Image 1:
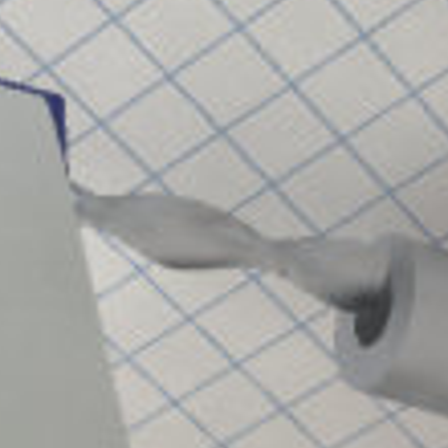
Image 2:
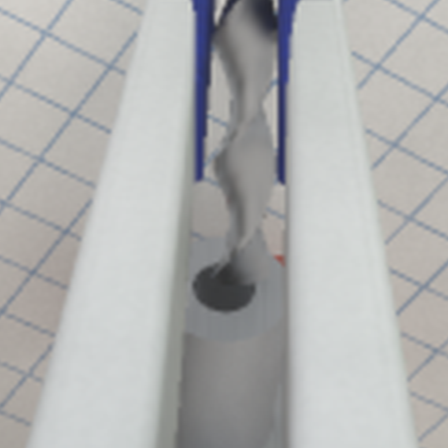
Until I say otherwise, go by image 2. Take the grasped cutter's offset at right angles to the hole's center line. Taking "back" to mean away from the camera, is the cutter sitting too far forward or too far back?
too far back

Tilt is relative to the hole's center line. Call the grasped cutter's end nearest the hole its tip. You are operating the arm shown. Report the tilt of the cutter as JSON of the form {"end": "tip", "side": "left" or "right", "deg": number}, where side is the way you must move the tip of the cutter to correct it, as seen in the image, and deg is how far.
{"end": "tip", "side": "left", "deg": 4}

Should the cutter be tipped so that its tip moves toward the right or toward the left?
Its tip should move toward the left.

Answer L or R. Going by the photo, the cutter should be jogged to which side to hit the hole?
L

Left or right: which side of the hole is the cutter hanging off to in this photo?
right

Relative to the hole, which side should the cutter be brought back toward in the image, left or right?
Left
